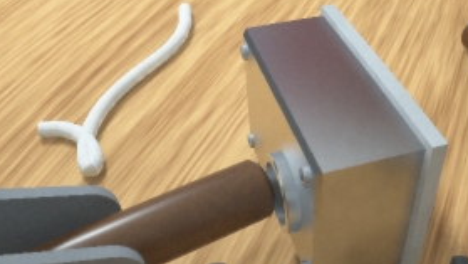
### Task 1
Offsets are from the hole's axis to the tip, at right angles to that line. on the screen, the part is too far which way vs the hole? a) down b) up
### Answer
b
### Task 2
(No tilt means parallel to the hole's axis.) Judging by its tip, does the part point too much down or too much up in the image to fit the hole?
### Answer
up
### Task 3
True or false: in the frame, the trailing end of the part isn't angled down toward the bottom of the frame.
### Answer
False
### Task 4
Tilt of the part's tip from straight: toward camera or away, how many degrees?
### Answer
Away, 12°
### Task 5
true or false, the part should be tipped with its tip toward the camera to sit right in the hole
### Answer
true
